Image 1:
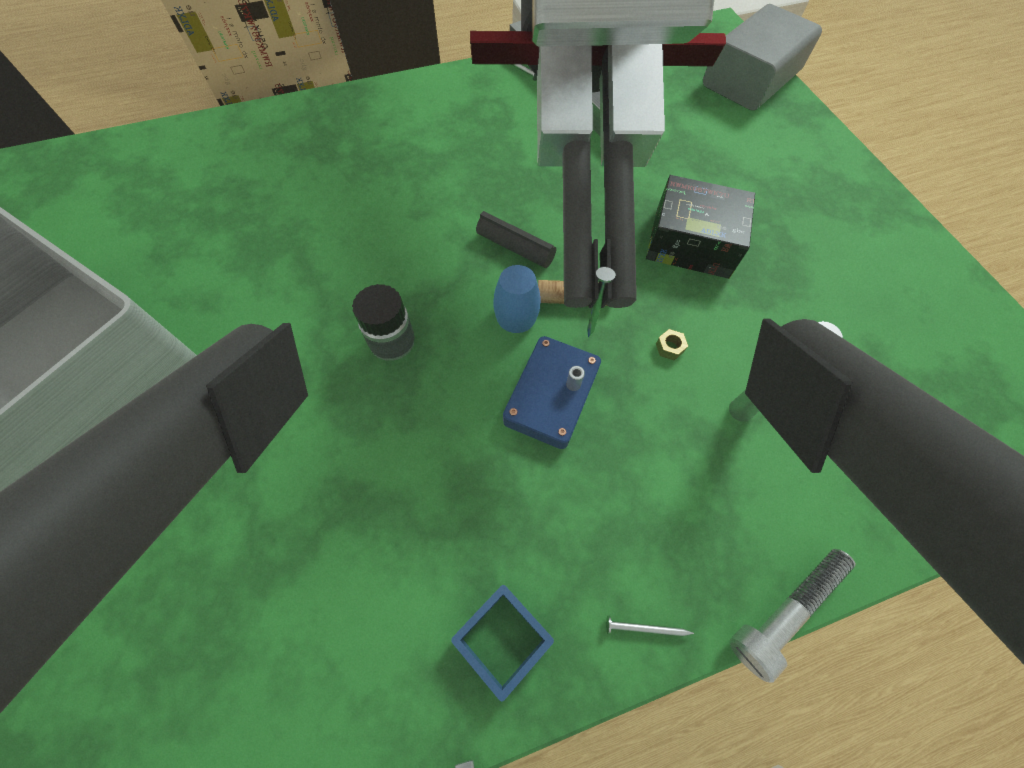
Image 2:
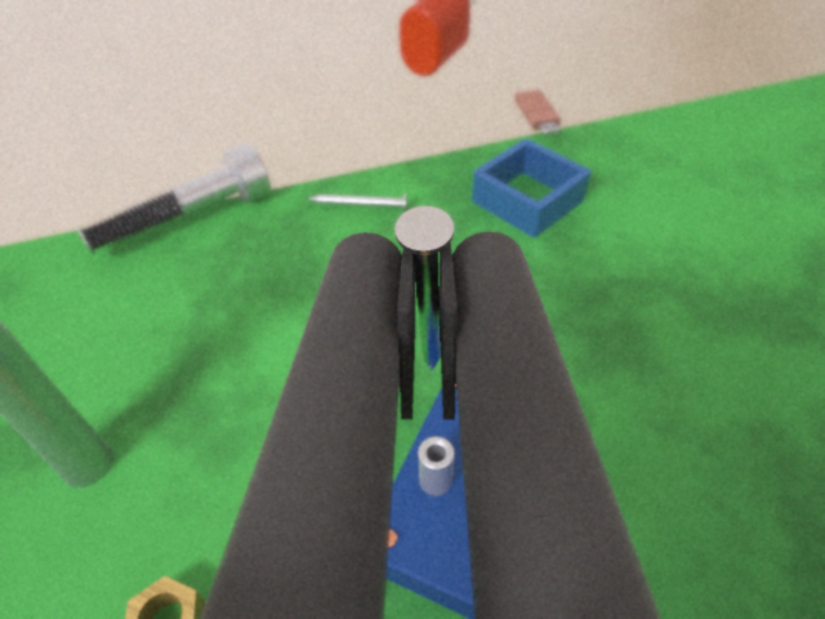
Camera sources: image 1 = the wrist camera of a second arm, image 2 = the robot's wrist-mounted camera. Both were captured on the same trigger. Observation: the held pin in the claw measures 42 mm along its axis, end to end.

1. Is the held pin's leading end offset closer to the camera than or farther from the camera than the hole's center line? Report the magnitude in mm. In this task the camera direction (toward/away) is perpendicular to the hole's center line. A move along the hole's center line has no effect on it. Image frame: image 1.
Farther, 1.4 mm

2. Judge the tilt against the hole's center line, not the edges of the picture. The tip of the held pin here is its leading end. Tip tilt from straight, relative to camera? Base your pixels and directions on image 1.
8° toward the camera.

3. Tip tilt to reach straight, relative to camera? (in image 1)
8° away from the camera.
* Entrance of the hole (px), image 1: x=576, y=372
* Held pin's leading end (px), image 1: x=588, y=337
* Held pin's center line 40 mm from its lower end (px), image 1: x=604, y=277
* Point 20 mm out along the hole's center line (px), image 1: x=582, y=354
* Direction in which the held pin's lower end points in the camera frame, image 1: [-0.04, 0.56, 0.83]
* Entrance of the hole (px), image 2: x=436, y=451
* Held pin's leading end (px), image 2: x=431, y=369
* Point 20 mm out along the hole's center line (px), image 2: x=436, y=407
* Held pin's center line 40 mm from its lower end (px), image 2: x=424, y=237
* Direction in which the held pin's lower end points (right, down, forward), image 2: [0.05, 0.56, 0.83]
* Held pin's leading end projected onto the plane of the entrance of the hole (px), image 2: x=431, y=455
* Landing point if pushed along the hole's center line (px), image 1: x=578, y=370
